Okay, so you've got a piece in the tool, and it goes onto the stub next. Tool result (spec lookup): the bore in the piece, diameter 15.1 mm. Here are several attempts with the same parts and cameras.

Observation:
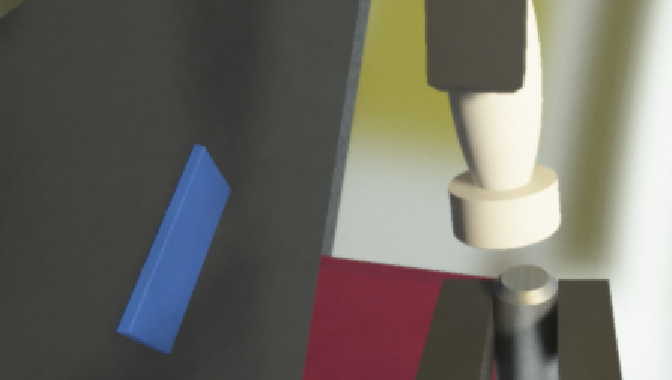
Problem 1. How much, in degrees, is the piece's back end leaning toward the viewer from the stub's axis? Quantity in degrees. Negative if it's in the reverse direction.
-4

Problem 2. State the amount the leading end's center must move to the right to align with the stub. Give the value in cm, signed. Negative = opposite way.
0.4

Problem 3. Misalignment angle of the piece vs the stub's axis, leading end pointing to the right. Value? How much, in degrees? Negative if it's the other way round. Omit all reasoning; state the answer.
4

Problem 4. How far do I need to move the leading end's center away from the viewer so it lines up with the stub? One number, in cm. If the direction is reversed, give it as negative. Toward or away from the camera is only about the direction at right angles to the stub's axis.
-0.1
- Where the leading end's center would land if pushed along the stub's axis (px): [507, 276]

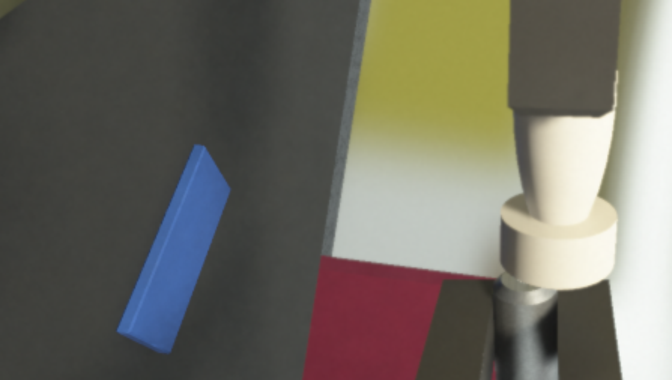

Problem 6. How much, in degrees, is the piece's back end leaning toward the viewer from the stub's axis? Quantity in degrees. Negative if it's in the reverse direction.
-2

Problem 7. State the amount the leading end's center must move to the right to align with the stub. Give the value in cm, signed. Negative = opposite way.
-0.7

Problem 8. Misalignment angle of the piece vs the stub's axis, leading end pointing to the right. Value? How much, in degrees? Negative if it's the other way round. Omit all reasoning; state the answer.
-2

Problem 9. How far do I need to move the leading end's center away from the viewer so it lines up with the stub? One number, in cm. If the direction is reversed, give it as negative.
0.9
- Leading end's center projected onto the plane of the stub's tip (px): [556, 302]

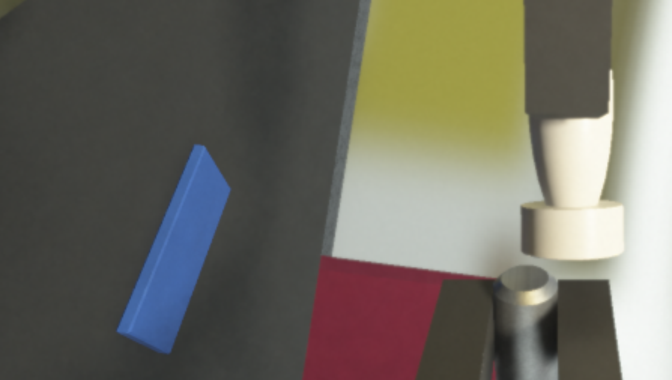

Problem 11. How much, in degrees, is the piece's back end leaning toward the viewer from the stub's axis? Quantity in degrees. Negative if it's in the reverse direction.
-21

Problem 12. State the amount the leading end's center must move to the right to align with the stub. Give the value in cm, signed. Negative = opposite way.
-1.1

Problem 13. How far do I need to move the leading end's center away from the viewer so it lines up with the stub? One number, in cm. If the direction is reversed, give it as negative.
-0.4
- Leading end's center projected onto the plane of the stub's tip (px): [572, 267]
